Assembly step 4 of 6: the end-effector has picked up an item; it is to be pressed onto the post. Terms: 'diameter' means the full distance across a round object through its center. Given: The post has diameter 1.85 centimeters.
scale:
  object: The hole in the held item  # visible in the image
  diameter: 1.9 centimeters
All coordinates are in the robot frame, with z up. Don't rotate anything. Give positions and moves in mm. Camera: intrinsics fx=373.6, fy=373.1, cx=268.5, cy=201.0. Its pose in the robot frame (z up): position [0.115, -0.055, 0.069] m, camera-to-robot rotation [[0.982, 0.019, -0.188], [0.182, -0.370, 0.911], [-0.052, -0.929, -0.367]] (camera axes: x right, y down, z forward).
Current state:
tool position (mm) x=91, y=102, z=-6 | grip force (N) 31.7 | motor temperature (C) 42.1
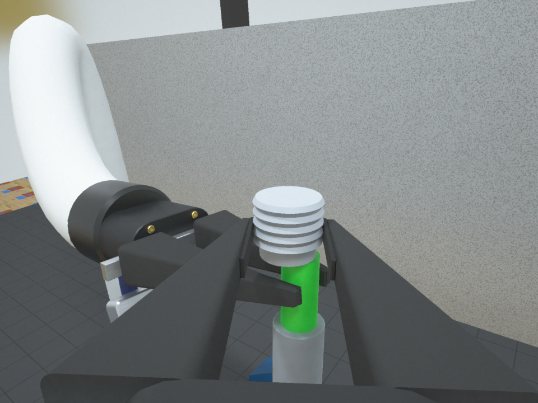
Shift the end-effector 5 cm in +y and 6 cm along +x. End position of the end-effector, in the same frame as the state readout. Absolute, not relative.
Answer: x=151, y=152, z=-6
